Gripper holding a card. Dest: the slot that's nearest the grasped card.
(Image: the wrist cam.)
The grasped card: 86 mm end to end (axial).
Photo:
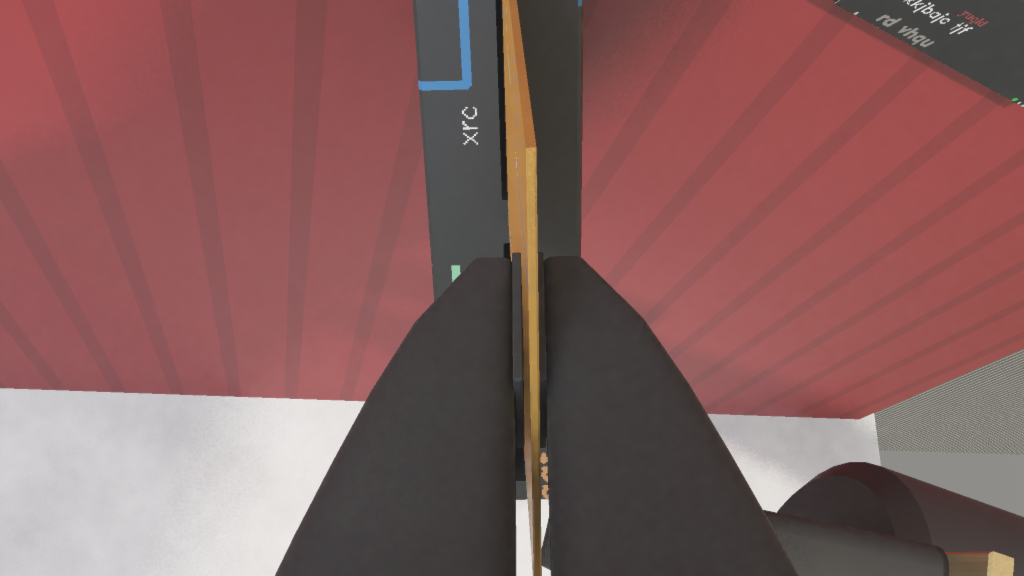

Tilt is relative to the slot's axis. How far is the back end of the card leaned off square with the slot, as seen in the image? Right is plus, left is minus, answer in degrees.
2°
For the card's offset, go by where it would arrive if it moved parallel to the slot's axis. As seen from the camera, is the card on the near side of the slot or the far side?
far
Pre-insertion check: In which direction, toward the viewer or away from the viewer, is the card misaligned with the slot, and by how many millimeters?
Away from the viewer, 6.7 mm
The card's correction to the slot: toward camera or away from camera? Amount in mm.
Toward camera, 6.7 mm.
